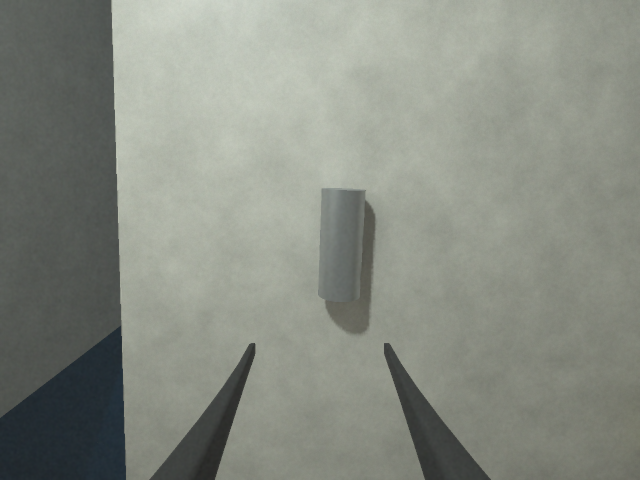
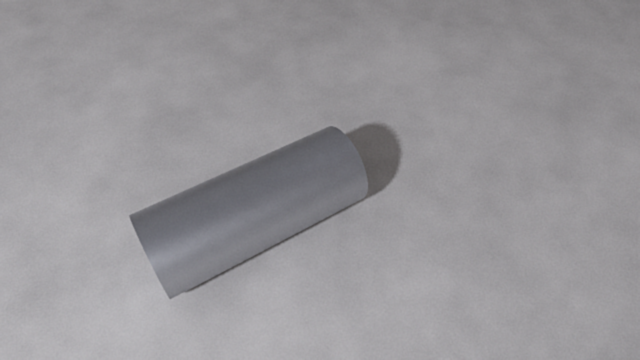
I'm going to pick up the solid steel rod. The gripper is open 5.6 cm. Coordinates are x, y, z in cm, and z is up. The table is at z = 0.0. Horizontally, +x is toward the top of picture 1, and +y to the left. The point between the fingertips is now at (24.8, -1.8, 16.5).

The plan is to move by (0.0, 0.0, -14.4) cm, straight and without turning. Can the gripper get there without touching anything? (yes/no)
no

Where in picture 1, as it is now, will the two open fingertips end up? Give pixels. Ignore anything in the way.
(285, 264) and (353, 264)
